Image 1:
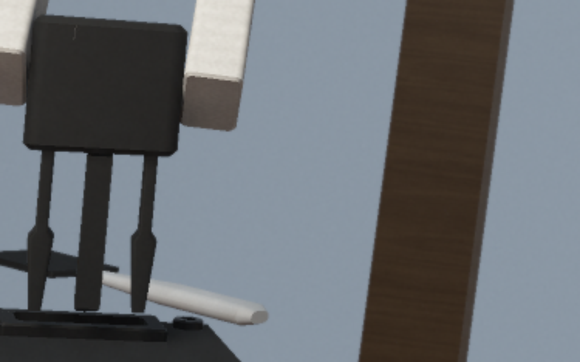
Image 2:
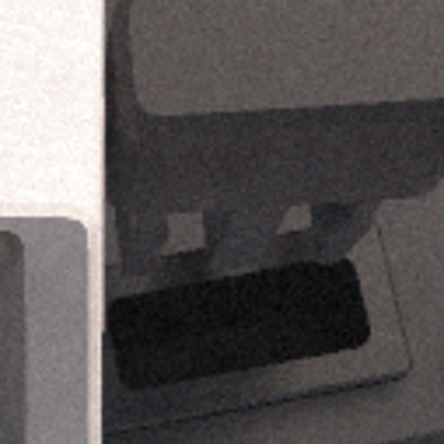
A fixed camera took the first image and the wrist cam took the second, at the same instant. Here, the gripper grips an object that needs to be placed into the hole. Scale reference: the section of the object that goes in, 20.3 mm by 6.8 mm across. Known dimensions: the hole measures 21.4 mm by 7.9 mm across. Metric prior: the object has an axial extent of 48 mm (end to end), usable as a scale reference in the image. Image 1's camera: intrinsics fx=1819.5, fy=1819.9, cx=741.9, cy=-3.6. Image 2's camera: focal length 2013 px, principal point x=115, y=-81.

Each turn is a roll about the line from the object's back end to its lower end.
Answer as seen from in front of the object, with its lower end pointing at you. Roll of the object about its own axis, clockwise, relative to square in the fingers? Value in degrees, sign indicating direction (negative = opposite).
+5
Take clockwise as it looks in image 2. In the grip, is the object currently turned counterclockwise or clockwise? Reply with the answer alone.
counterclockwise
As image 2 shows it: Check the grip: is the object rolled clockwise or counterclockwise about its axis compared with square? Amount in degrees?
5 degrees counterclockwise
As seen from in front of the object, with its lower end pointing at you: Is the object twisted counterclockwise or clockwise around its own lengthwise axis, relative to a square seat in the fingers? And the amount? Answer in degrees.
5 degrees clockwise
